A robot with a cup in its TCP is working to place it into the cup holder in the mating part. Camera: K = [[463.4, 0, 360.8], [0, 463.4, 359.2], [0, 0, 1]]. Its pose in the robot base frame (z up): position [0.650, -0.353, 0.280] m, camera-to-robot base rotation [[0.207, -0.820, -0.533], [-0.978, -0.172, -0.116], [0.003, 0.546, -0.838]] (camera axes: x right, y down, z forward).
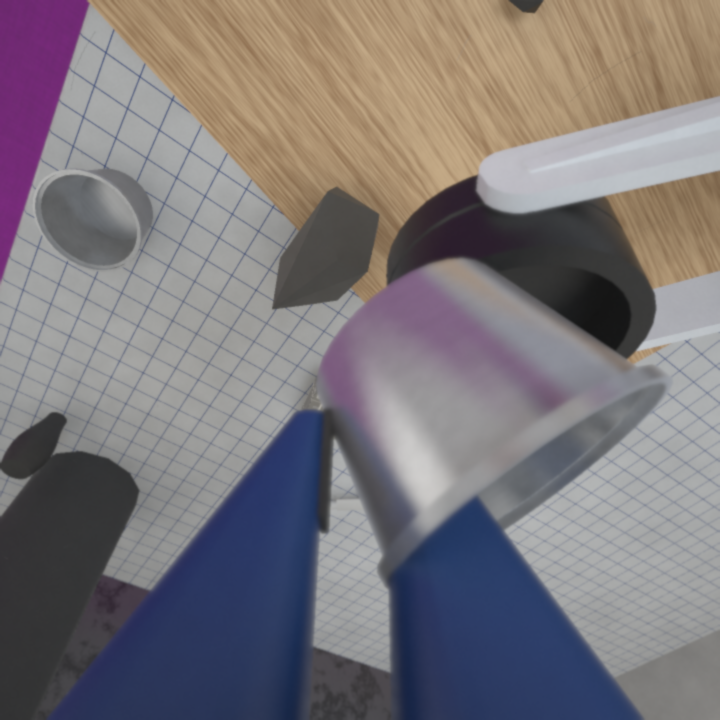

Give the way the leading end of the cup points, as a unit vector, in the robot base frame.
[0.20, 0.54, -0.82]

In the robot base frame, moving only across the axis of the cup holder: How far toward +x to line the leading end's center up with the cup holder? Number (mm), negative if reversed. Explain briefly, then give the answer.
Move to the right ≈ 19.2 mm, along [0.44, -0.89, 0.11]
Move away from the viewer ≈ 17.2 mm, along [-0.82, -0.45, -0.34]
x: 19.2 × 0.44 + 17.2 × -0.82 = -5.7 mm
=> -5.7

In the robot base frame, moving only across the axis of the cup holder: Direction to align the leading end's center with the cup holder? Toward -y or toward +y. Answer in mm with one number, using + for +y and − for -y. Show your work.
Move to the right ≈ 19.2 mm, along [0.44, -0.89, 0.11]
Move away from the viewer ≈ 17.2 mm, along [-0.82, -0.45, -0.34]
y: 19.2 × -0.89 + 17.2 × -0.45 = -24.8 mm
=> -24.8

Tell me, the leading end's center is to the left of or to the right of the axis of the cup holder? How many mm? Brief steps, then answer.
Leading end at (410, 346), cup holder at (514, 344)
Gap along the axis ≈ 9.4 mm
Pushed straight in, it lands at (408, 306)
Its miss has a component of 99.1 px to the left
Scale that way ≈ 5.15 px/mm
Offset = 99.1 / 5.15 = 19.2 mm
=> Left, 19.2 mm

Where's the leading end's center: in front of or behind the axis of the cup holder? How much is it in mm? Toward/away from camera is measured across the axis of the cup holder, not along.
In front, 17.2 mm

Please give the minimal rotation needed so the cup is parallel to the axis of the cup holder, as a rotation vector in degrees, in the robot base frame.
[-27, -6, -11]

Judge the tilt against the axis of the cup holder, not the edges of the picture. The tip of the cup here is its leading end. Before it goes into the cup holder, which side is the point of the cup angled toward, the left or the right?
It's angled toward the left.

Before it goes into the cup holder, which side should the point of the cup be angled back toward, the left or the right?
It should be angled back toward the right.

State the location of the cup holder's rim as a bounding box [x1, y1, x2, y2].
[409, 265, 631, 399]

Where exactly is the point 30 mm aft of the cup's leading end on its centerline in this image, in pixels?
(524, 488)

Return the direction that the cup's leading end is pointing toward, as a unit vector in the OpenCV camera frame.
[-0.49, -0.70, 0.52]

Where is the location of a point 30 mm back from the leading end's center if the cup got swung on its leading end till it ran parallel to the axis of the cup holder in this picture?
(422, 516)

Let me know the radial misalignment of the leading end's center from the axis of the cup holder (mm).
25.8 mm
